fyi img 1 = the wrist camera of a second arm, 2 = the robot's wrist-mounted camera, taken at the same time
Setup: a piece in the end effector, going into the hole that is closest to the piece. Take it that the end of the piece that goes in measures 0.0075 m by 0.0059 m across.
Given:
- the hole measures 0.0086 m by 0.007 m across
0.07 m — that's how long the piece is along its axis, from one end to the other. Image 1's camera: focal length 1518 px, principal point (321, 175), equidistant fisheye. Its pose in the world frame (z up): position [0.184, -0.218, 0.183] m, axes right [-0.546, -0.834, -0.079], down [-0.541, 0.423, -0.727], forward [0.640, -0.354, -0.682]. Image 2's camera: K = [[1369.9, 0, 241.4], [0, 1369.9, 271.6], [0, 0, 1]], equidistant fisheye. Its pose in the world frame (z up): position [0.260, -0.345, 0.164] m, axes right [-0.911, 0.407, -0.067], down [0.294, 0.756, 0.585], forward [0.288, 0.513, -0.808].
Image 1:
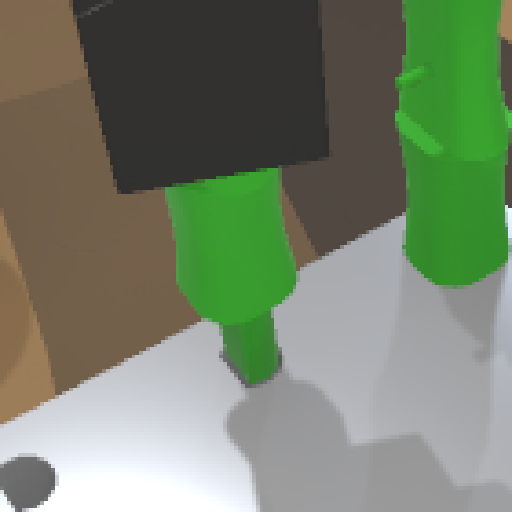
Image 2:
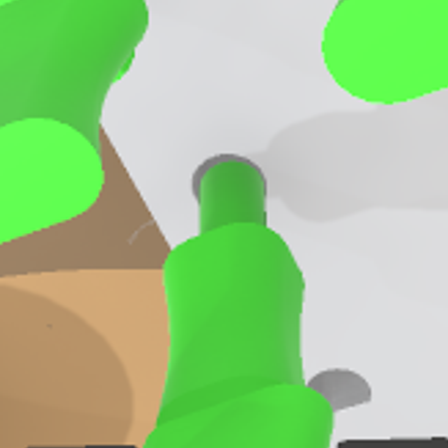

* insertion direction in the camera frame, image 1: [0.08, 0.73, 0.68]
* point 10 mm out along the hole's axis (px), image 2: (222, 234)
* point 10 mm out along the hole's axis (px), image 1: (240, 311)
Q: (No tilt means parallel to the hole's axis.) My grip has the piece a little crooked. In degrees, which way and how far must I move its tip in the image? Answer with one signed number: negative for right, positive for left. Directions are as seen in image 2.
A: -5°
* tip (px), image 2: (232, 187)
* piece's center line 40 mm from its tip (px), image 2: (237, 417)
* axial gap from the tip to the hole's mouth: 0.4 mm
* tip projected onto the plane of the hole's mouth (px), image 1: (251, 363)
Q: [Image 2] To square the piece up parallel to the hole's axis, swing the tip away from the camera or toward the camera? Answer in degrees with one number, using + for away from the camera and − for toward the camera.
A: -1
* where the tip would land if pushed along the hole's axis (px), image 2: (232, 185)
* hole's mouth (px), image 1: (249, 361)
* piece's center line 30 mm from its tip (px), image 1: (226, 215)
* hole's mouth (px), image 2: (228, 186)
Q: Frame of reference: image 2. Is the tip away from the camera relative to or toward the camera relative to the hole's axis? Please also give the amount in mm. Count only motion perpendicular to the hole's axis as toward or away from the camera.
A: toward, 0.2 mm
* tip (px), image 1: (251, 361)
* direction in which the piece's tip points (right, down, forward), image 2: [-0.02, -0.58, 0.81]
